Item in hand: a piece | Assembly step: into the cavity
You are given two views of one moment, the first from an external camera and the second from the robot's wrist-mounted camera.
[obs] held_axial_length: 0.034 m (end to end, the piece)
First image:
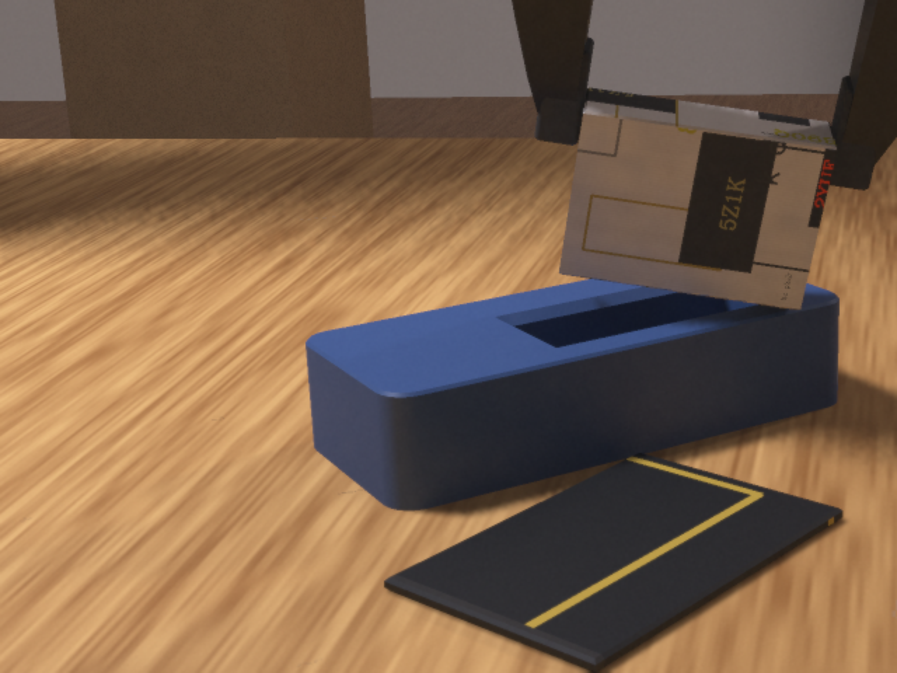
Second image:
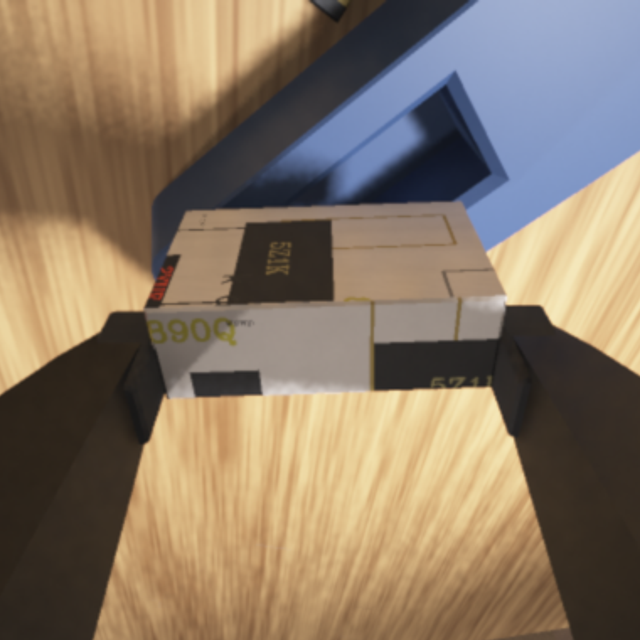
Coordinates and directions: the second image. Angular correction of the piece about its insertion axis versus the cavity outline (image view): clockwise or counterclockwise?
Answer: counterclockwise
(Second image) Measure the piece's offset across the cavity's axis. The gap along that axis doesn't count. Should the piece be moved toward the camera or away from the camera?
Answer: away from the camera
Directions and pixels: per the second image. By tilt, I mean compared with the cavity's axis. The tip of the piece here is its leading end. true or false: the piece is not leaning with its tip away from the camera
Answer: false
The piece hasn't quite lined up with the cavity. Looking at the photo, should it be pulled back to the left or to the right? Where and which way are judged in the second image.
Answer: It should be pulled back to the right.
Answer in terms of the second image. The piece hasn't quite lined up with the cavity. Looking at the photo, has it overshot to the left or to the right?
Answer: It has overshot to the left.
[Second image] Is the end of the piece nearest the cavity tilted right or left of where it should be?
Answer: right
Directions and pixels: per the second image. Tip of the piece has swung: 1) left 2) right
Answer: 2
